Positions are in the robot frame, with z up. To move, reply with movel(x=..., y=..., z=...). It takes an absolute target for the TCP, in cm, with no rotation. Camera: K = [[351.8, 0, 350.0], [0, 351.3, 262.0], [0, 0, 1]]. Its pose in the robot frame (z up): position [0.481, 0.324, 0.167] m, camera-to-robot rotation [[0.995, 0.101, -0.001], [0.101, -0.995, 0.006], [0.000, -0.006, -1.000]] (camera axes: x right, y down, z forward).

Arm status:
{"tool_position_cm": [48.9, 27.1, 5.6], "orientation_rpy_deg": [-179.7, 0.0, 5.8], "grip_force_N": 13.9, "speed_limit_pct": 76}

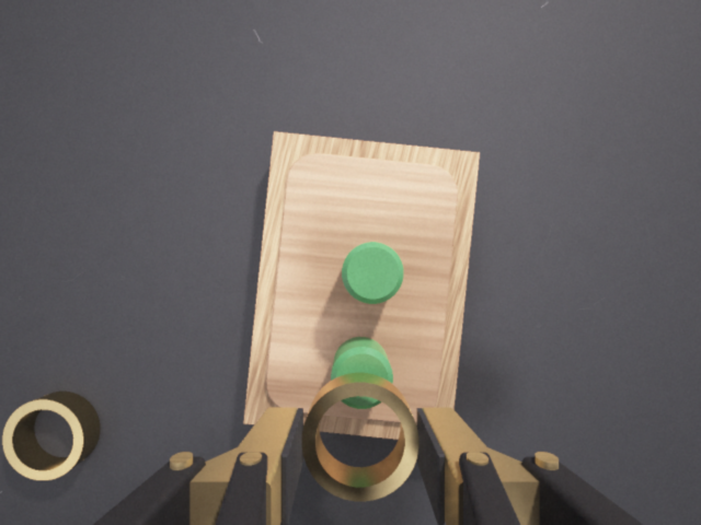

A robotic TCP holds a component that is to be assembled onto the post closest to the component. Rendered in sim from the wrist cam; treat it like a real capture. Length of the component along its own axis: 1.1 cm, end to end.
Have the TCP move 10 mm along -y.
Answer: movel(x=48.9, y=26.1, z=5.6)
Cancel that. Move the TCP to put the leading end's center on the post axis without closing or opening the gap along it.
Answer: movel(x=48.9, y=28.4, z=5.6)
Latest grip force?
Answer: 13.9 N
